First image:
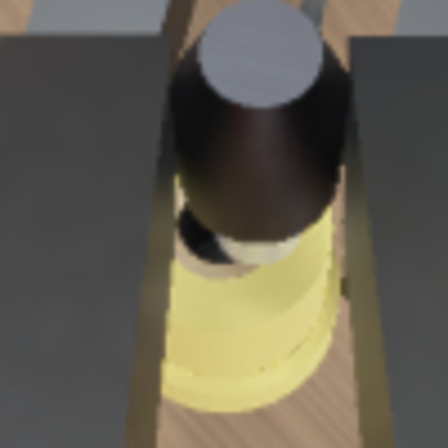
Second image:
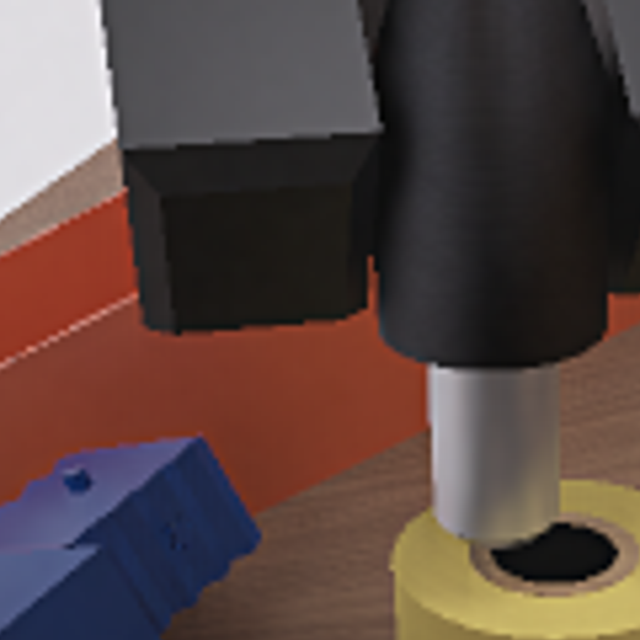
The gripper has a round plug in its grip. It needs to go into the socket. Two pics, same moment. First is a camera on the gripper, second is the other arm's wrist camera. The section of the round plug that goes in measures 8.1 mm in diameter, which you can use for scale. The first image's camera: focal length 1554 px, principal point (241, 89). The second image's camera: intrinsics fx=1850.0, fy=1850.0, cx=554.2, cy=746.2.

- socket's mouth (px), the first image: (221, 223)
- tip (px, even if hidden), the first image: (258, 229)
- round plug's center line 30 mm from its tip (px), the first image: (260, 84)
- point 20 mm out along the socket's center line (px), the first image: (216, 134)
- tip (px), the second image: (497, 527)
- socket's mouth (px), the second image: (554, 553)
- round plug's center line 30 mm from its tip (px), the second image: (486, 53)
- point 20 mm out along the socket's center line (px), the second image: (554, 258)
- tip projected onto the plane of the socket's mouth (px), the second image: (498, 550)
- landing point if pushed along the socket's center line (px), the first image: (258, 235)
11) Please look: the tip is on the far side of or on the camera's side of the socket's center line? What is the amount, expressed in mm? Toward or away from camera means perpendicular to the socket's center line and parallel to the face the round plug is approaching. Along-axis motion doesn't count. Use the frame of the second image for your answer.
far side, 0.4 mm
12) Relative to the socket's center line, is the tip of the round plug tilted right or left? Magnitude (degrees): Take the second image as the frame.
0 degrees
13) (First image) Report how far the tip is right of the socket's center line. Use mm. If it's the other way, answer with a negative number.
+3.5
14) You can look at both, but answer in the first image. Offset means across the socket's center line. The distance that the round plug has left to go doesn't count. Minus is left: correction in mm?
-3.5 mm
